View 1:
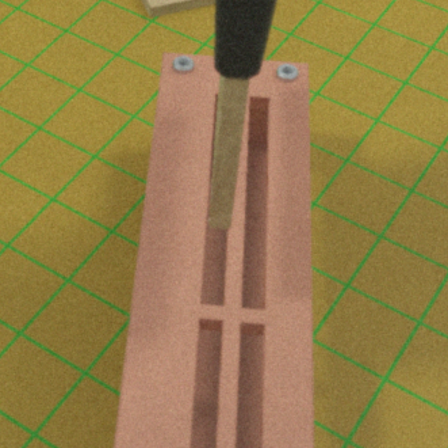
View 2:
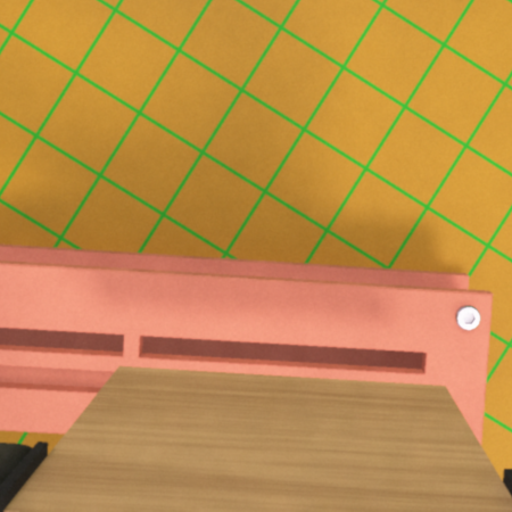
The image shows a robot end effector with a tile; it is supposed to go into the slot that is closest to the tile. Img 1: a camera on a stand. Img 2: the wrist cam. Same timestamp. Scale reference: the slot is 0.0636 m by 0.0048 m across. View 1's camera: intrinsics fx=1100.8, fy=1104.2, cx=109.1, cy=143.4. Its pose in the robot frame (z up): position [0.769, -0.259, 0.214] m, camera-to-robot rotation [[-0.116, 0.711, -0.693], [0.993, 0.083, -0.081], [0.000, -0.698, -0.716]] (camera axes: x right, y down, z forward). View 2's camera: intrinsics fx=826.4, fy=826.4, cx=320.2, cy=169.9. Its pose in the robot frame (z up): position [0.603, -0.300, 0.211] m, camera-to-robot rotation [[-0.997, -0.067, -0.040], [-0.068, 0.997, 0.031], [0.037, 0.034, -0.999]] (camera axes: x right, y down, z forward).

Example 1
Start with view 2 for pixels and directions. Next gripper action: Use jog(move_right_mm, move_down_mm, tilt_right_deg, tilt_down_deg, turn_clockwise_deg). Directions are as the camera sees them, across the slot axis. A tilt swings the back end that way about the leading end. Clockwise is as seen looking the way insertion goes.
jog(0.0, 0.2, 1, 0, 0)
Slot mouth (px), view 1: (219, 190)
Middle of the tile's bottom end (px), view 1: (226, 113)
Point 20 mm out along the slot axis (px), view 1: (226, 127)
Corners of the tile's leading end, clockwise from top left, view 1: (223, 16), (241, 18), (230, 230), (208, 228)
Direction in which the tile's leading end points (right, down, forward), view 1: [0.00, 0.69, 0.72]
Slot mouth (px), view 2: (283, 355)
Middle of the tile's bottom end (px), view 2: (282, 386)
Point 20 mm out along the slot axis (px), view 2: (282, 381)
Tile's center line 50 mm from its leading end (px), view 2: (274, 498)
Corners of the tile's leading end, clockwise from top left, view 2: (119, 365), (445, 385), (443, 406), (118, 386)
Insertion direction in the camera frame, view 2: [-0.04, -0.03, 1.00]
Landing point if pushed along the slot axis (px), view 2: (283, 354)
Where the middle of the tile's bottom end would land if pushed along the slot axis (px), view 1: (218, 189)
